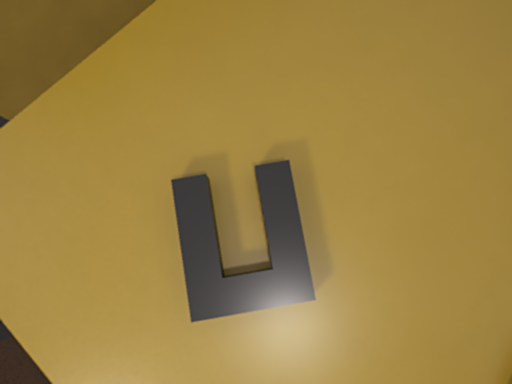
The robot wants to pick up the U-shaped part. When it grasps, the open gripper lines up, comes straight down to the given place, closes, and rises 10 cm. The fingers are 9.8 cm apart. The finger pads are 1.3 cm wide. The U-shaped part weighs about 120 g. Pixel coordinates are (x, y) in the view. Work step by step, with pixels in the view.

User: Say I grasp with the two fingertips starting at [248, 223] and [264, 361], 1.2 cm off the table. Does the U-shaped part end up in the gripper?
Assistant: Way in: clear.
The fingers overlap it by 1.0 cm from their tips.
Width at the pads: 2.6 cm
Once gripped, the pads press on it head-on.
Weight: about 120 g
Center of mass: [243, 246], 3.4 cm horizontally from the middle of where it's gripped
The pads can hold that.
Answer: Yes.
